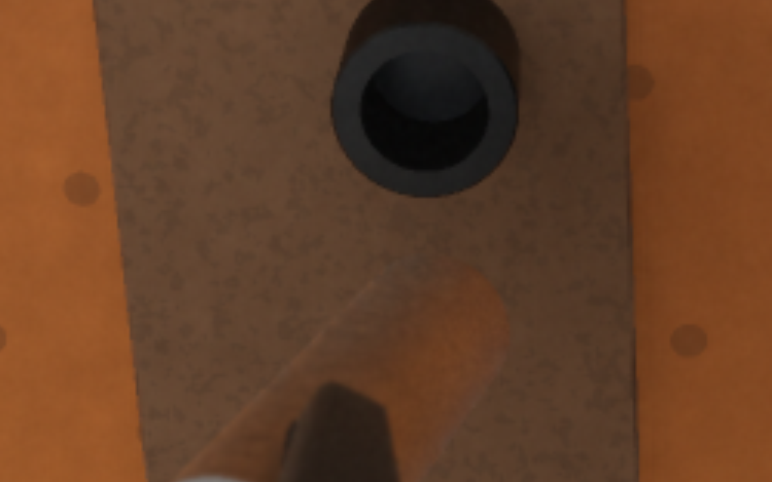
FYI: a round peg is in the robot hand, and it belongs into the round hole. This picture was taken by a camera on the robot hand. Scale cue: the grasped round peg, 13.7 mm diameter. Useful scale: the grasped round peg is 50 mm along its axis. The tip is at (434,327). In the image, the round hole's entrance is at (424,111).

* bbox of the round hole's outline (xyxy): [360, 51, 488, 171]
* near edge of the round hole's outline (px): (432,51)
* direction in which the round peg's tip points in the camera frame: [0.29, -0.16, 0.94]
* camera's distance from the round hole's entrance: 22.1 cm
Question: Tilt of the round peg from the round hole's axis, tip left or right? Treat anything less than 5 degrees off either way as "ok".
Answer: right
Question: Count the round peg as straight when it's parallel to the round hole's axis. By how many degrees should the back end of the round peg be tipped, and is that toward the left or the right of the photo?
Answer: 13.7°, toward the right.
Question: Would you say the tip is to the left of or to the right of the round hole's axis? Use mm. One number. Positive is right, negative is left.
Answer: 3.9
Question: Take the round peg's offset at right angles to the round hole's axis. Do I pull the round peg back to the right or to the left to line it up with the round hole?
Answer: left
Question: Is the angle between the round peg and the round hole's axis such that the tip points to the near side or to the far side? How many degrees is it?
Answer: far side, 5.9 degrees
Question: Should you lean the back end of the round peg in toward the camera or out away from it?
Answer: away
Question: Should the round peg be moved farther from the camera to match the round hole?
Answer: No
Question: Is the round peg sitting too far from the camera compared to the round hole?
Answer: Yes
